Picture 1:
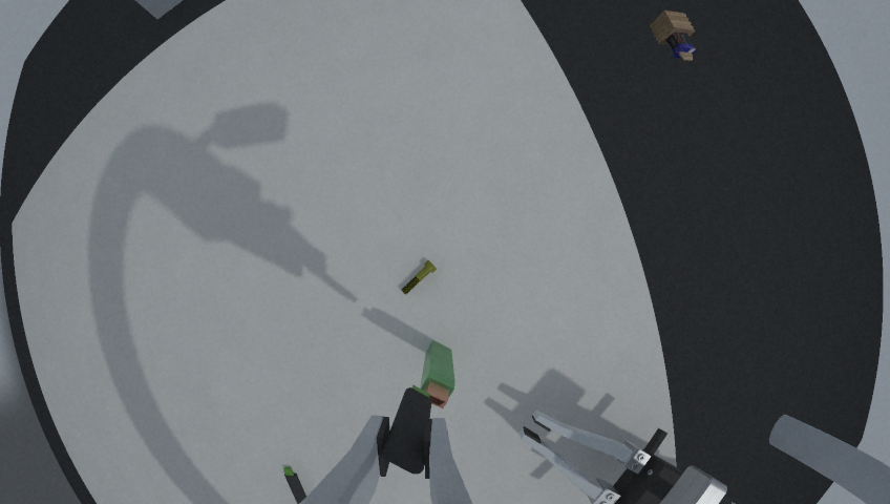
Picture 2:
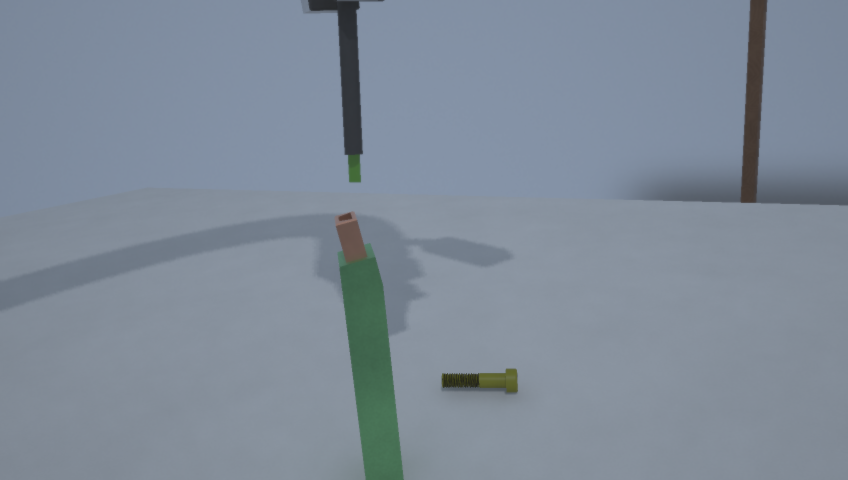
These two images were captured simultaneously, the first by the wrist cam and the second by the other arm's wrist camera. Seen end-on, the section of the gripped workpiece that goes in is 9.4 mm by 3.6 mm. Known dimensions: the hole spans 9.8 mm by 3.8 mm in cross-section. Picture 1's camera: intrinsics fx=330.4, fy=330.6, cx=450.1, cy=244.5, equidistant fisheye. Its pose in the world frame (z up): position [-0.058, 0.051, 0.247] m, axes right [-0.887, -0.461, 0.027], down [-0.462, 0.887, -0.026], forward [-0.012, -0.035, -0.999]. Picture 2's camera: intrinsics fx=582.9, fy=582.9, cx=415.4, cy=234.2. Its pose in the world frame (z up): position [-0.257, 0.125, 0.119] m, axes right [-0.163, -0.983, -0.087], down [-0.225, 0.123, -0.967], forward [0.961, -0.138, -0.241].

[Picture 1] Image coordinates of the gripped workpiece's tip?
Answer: (419,391)

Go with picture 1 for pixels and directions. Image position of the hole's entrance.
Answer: (435,400)

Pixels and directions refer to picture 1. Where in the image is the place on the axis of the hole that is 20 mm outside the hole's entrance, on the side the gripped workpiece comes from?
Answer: (431,423)

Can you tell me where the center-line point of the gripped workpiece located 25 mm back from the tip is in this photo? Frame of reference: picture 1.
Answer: (415,410)

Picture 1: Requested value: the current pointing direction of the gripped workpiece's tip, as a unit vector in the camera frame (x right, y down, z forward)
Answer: [-0.01, 0.11, 0.99]

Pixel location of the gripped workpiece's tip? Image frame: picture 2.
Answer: (355,181)

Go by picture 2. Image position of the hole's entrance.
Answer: (345,217)

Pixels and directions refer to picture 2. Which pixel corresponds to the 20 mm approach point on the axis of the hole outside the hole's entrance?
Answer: (325,149)

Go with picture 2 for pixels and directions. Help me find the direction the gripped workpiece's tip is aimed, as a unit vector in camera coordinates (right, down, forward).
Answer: [0.03, 0.98, 0.18]

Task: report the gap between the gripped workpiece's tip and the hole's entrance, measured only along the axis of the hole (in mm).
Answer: 8 mm

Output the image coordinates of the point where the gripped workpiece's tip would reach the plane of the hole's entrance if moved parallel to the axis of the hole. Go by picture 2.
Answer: (361,205)

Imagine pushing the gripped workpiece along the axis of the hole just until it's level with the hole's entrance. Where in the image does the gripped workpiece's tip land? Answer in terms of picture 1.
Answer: (421,384)

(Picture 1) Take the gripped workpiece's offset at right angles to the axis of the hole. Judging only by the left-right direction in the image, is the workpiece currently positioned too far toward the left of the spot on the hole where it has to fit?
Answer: Yes

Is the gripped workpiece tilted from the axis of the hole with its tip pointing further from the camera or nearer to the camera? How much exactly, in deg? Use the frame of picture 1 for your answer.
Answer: further, 13.0°

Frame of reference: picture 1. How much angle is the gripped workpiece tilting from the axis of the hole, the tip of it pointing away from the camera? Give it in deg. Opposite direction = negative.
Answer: 13.0

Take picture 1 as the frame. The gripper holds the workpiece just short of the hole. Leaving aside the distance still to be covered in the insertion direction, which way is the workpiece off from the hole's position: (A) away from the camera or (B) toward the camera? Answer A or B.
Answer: B

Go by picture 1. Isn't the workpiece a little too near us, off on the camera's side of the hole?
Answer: Yes

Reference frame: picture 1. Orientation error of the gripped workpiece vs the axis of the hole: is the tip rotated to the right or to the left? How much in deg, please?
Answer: left, 0.8°

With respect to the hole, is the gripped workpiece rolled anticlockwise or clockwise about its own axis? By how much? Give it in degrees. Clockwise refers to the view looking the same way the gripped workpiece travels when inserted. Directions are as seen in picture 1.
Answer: clockwise, 3.3°

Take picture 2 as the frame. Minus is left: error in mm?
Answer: 6 mm
